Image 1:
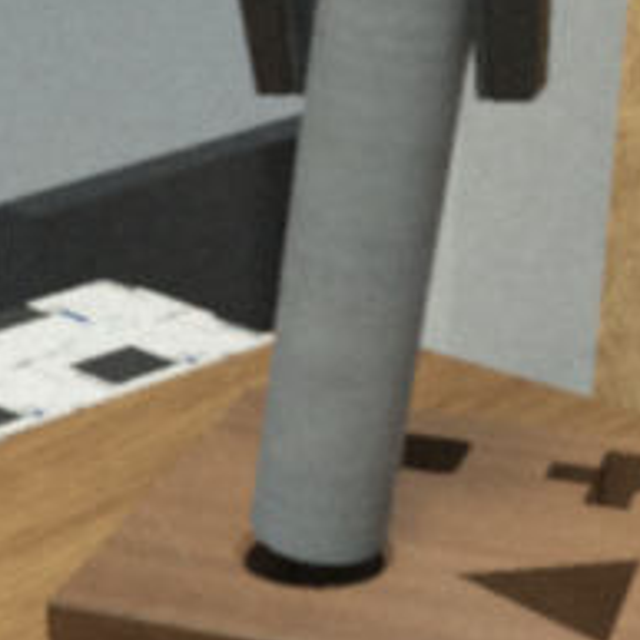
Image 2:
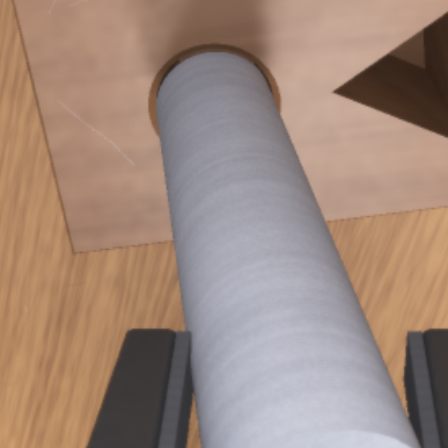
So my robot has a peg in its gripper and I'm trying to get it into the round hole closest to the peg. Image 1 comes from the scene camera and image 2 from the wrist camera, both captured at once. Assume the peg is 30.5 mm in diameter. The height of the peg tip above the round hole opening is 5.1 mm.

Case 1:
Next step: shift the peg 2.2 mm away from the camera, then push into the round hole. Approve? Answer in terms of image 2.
Not yet. Tilt the peg's back end 7.3° left, pivoting on its tip. Then make that move, and guide it straight in.
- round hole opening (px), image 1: (314, 552)
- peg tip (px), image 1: (318, 527)
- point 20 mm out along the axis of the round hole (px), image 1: (316, 469)
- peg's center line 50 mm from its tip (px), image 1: (349, 321)
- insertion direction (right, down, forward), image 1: [0.02, 0.89, 0.45]
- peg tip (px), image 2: (214, 106)
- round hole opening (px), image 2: (215, 106)
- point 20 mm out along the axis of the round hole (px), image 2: (214, 138)
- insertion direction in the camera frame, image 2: [-0.07, -0.41, 0.91]
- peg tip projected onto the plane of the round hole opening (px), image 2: (214, 98)
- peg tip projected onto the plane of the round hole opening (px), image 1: (318, 548)
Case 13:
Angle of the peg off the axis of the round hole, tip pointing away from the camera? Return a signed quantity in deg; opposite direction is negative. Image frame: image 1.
4.1
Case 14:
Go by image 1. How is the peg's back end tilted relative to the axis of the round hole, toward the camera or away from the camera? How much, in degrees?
toward, 4.1°
